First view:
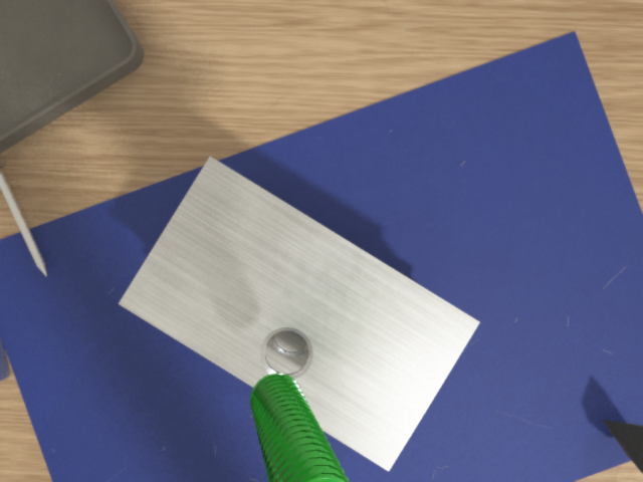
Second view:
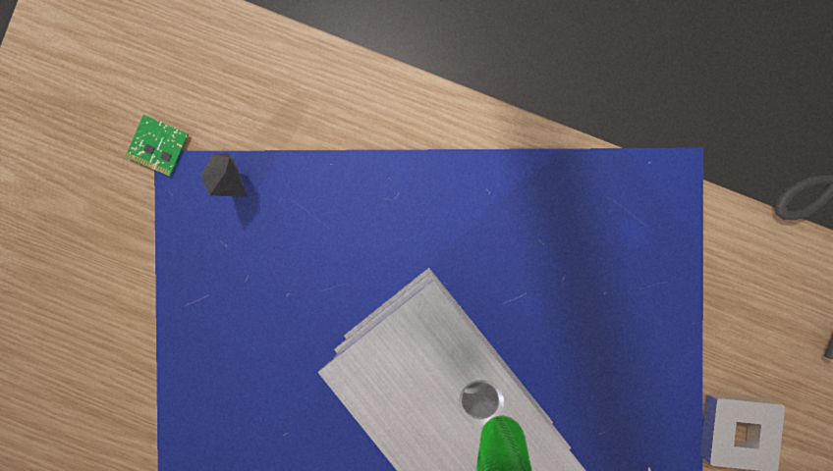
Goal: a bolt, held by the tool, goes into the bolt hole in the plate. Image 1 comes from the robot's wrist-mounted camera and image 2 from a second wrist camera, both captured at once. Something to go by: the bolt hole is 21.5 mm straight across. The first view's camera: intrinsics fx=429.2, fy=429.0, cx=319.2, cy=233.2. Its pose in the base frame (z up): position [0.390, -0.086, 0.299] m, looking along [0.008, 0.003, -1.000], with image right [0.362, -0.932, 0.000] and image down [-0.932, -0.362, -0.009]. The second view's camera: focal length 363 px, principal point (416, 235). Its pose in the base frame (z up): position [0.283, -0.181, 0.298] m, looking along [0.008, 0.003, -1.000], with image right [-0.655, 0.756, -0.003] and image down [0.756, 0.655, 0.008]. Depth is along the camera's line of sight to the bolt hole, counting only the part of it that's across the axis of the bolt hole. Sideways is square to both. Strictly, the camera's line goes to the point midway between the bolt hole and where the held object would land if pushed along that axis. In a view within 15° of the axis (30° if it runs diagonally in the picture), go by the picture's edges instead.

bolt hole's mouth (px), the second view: (481, 402)
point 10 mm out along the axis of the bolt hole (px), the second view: (484, 411)
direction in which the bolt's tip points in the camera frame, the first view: [-0.27, -0.10, 0.96]
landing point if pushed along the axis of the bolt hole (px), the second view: (485, 395)
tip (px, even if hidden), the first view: (275, 396)
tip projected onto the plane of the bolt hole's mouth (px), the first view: (284, 363)

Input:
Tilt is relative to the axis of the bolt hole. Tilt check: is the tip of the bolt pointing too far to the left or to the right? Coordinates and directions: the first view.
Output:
left

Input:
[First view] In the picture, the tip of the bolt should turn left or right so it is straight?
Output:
right
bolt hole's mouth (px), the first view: (286, 353)
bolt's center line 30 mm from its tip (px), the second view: (503, 466)
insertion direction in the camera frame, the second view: [0.00, -0.01, 1.00]
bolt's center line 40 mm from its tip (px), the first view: (299, 460)

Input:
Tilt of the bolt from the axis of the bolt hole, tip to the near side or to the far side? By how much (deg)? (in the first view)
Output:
near side, 2 deg

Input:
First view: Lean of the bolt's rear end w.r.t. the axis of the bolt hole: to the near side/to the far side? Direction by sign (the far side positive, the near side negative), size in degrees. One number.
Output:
2
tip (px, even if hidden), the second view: (503, 438)
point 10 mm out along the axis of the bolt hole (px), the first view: (284, 359)
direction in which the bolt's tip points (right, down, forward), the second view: [0.22, 0.19, 0.96]

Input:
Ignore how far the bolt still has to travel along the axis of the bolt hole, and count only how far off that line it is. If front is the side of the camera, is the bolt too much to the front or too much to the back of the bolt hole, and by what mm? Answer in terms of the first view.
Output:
Too much to the back, 4.6 mm.

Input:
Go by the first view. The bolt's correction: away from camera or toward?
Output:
Toward the camera.
